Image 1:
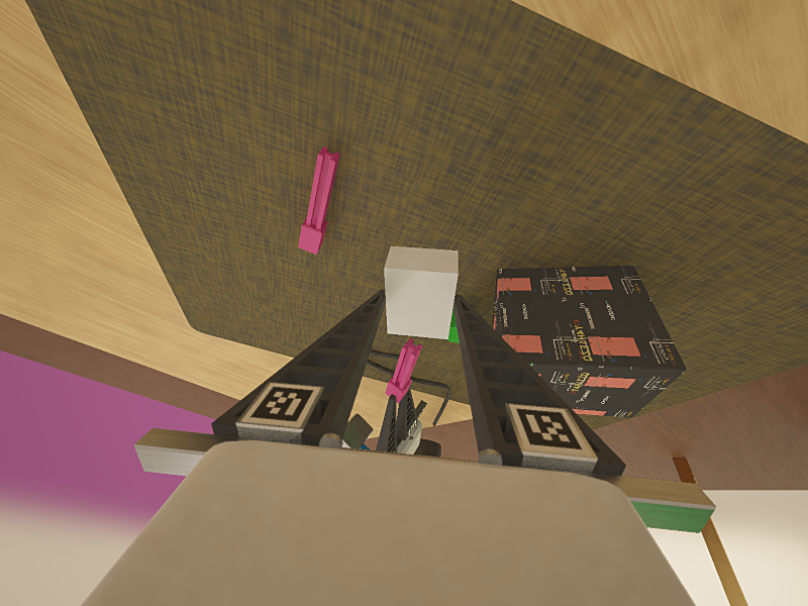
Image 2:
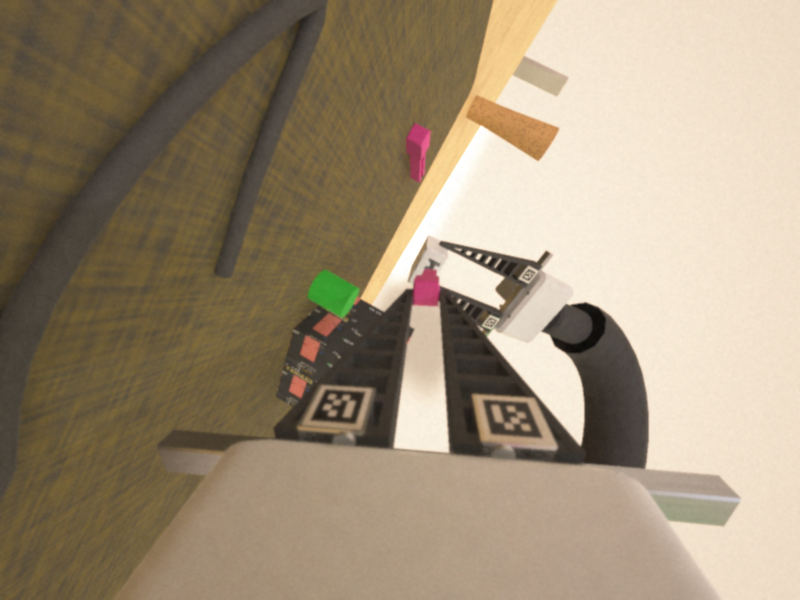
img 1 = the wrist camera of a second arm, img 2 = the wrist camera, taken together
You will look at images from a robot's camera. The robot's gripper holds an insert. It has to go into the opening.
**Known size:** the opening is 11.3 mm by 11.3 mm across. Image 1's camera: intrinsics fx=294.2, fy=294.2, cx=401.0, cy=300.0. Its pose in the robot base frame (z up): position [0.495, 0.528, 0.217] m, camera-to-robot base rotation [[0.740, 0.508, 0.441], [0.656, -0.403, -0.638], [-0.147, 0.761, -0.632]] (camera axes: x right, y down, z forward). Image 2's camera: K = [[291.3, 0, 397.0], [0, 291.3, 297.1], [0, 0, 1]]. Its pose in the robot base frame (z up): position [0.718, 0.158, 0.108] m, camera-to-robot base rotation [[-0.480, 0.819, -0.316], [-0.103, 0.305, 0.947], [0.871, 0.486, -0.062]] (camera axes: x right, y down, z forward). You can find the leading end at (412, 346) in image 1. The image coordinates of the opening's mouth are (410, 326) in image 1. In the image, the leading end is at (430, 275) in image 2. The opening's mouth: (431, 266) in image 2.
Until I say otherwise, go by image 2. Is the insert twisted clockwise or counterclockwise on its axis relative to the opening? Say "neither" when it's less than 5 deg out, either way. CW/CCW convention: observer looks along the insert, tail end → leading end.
Counterclockwise
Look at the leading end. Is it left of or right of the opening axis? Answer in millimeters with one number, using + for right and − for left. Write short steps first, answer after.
Leading end at (430, 275), opening at (431, 266)
Gap along the axis ≈ 20.8 mm
Pushed straight in, it lands at (430, 267)
Its miss has a component of 0.9 px left
Scale that way ≈ 1.1 px/mm
Offset = 0.9 / 1.1 = 0.8 mm
Final answer: -0.8
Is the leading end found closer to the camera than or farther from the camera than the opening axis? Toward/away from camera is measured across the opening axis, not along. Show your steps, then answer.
Image 2: leading end at (430, 275), opening at (431, 266)
Image 1: leading end at (412, 346), opening at (410, 326)
Let g be the gap along the axis, d the offset away from image 2's camera, and s the offset to the right in image 2
s ≈ -0.9 mm
In image 2 it looks 7.8 mm out along the axis: 0.31 g + 0.95 d = 7.8
In image 1 it looks 14.3 mm out along the axis: 0.69 g + 0.38 d + 0.62 s = 14.3
Solving: g = 20.7 mm, d = 1.4 mm
Final answer: Farther
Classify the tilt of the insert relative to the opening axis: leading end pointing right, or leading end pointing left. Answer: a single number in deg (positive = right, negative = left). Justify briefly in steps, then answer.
Leading end at (430, 275)
50 mm back along its center line: (428, 284)
If it were straight, that would be at (429, 299)
The difference has a component of 1.7 px left
At about 1.45 px/mm, that's 1.7 / 1.45 = 1.2 mm
Its tail end leans asin(1.2 / 50) = 1° that way, so its leading end points right
Final answer: 1
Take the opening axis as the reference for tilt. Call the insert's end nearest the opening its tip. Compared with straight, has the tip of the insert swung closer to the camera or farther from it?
farther
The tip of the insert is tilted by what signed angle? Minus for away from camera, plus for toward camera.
-12°
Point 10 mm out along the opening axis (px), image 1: (410, 336)
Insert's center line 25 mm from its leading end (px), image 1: (406, 363)
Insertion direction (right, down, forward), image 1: [0.00, -0.75, -0.66]
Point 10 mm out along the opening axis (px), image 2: (431, 269)
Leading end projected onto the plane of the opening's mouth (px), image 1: (413, 326)
